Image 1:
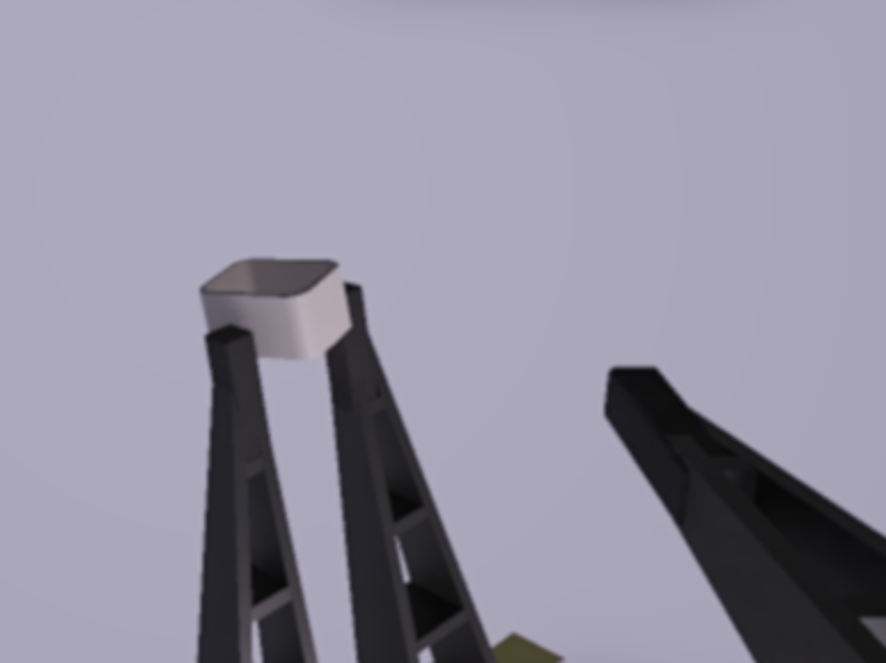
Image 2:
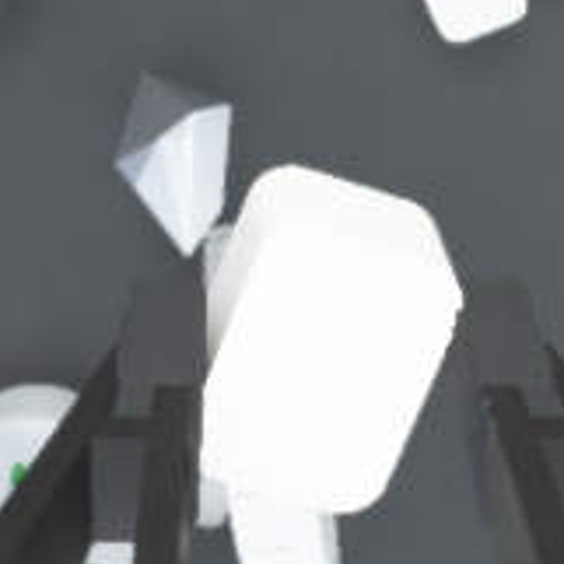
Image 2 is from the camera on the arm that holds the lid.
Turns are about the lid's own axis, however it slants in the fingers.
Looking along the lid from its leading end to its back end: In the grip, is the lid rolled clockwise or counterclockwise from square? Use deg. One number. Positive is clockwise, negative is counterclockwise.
-20
